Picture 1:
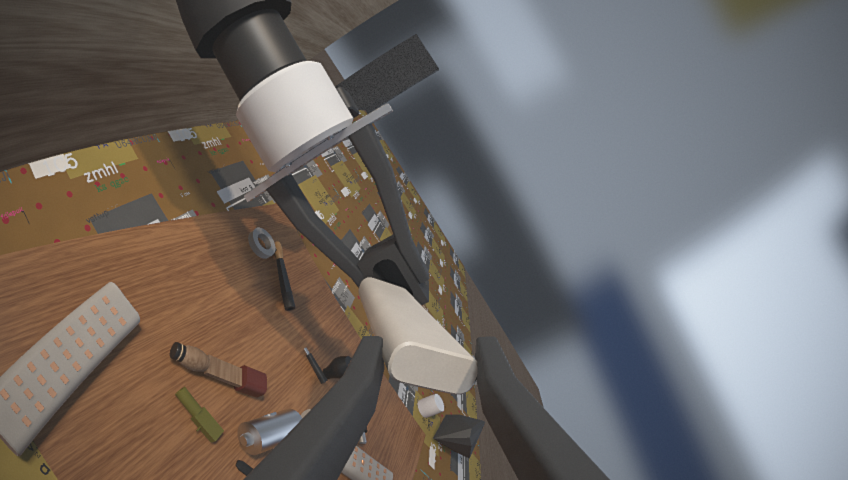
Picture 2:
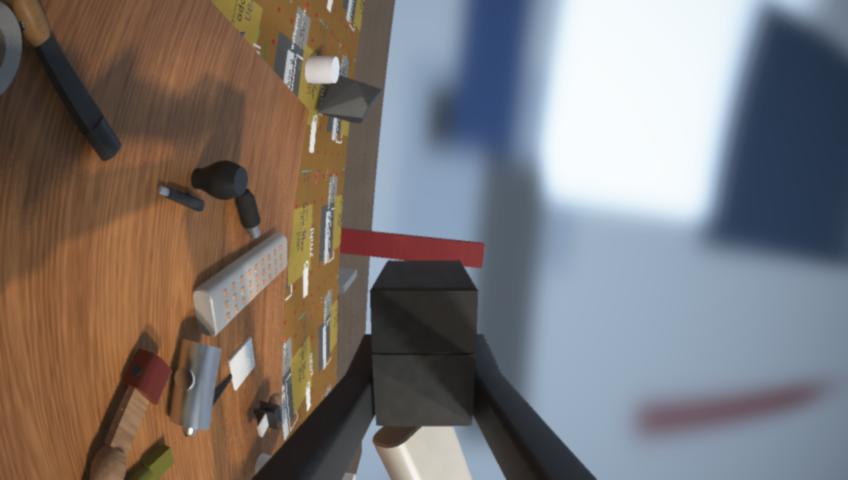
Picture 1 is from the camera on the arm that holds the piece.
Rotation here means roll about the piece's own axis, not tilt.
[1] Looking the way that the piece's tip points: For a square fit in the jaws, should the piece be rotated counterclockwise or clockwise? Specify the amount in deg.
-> 20° counterclockwise

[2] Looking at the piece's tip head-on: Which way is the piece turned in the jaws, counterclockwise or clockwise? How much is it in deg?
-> 20° counterclockwise
